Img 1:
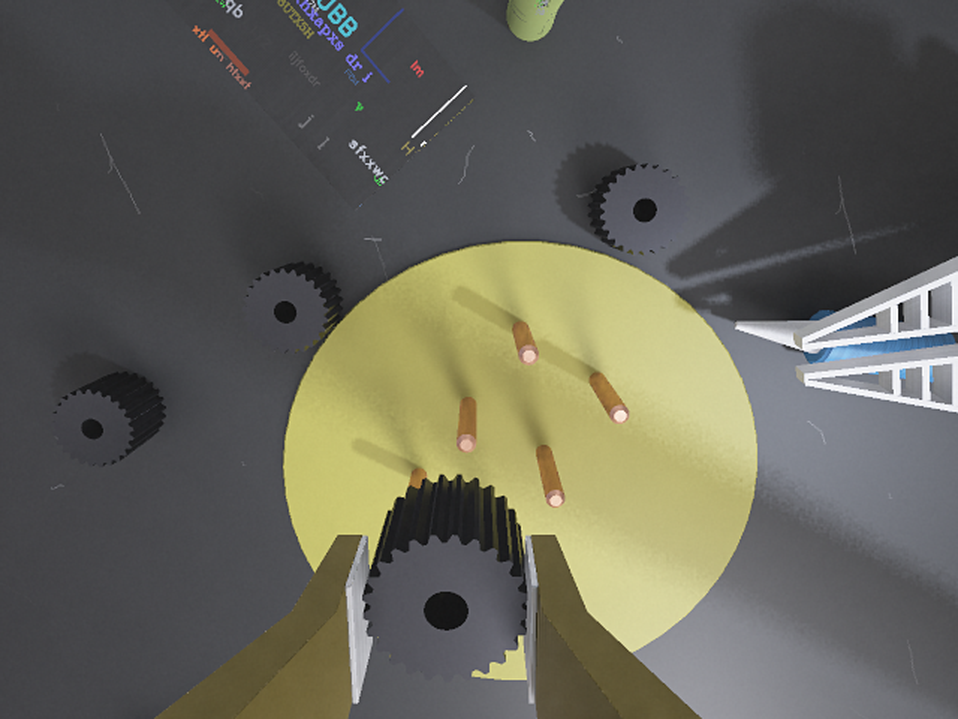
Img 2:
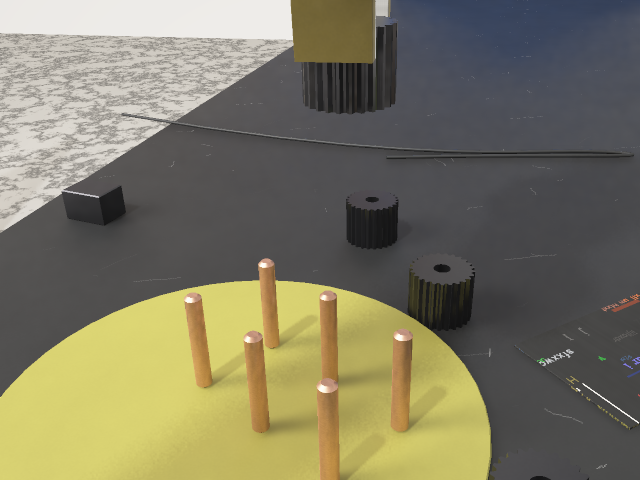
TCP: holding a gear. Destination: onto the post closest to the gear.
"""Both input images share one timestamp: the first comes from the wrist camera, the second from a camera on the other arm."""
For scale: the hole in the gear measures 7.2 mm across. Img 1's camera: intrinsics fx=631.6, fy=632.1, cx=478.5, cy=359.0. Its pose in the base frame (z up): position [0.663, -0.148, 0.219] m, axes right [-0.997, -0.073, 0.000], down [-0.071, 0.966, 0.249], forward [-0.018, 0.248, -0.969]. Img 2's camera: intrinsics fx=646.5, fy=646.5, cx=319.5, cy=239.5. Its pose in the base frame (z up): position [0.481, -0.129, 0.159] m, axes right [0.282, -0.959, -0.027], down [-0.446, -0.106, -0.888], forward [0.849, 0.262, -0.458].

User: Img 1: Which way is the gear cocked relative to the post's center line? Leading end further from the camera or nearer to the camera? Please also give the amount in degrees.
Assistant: 0 degrees
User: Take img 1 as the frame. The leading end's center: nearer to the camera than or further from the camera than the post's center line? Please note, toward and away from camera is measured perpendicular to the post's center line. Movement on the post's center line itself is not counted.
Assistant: nearer
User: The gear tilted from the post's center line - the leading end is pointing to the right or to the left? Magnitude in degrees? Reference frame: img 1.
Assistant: 0 degrees
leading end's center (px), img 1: (451, 538)
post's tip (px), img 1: (466, 445)
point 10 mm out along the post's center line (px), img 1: (465, 458)
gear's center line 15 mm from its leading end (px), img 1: (448, 583)
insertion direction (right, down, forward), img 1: [0.00, -0.25, 0.97]
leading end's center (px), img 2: (349, 101)
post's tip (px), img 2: (328, 293)
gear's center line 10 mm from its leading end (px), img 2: (349, 66)
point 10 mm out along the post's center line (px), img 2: (327, 267)
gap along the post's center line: 66 mm
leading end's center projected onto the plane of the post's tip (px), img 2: (350, 292)
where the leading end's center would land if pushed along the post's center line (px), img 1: (461, 421)
